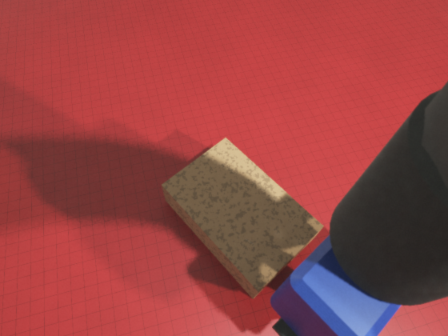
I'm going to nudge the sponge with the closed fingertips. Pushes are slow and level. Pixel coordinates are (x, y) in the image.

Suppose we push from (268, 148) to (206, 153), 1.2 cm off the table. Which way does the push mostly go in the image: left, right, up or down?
left

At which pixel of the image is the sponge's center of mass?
(238, 212)

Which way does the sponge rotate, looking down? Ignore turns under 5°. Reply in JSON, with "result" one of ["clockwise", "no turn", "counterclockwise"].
{"result": "counterclockwise"}
